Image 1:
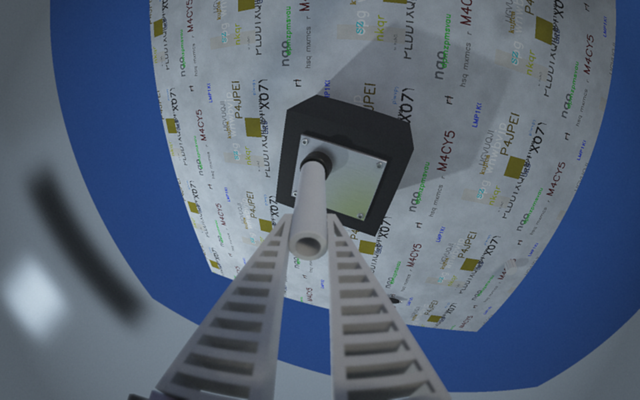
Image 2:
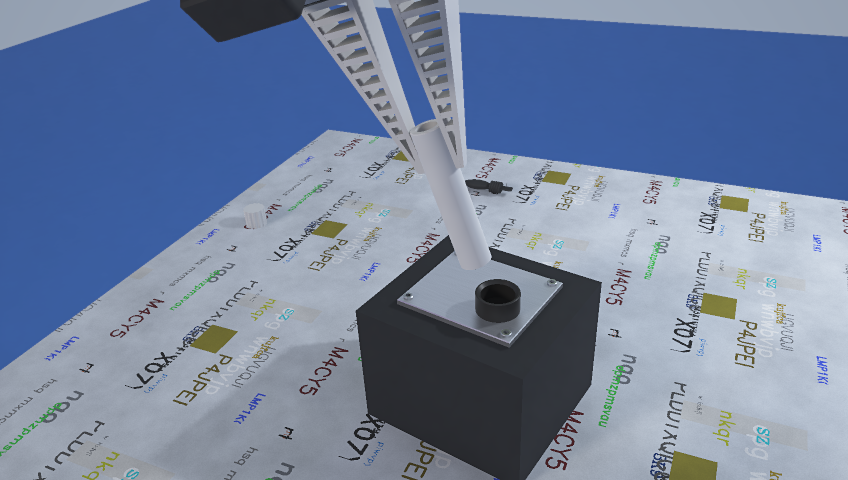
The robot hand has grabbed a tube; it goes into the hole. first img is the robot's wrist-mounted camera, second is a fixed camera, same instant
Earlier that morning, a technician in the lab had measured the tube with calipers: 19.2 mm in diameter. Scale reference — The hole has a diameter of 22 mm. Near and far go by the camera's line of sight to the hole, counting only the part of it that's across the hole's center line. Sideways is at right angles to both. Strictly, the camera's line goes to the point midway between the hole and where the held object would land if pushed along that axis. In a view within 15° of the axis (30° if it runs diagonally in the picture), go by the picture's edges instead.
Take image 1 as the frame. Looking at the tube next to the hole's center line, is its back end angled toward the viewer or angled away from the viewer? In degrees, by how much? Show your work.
Tip at (312, 172)
50 mm back along its center line: (310, 205)
If it were straight, that would be at (287, 208)
The difference has a component of 12.6 px toward the viewer
At about 1.21 px/mm, that's 12.6 / 1.21 = 10.4 mm
Its back end leans asin(10.4 / 50) = 12° that way, so its tip points away from the viewer
So: Toward, 12°
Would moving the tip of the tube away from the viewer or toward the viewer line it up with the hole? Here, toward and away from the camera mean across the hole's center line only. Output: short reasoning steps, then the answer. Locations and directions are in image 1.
Image 1: tip at (312, 172), hole at (313, 170)
Image 2: tip at (475, 260), hole at (497, 291)
Let g be the gap along the axis, d the offset away from image 1's camera, and s the offset to the right in image 1
s ≈ -0.1 mm
In image 1 it looks 1.7 mm out along the axis: 0.54 g + 0.84 d = 1.7
In image 2 it looks 18.1 mm out along the axis: 0.81 g + 0.38 d + 0.44 s = 18.1
Solving: g = 30.7 mm, d = -17.7 mm
So: Away
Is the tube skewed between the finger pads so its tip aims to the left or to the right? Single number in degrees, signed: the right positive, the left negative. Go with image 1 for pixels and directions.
0
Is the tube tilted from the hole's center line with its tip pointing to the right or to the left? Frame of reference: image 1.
Left
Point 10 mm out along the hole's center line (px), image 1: (310, 175)
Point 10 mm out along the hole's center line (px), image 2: (497, 278)
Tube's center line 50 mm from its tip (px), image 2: (449, 188)
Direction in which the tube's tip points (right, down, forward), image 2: [0.33, 0.83, 0.45]
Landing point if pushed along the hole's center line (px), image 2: (476, 302)
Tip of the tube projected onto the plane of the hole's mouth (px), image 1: (323, 157)
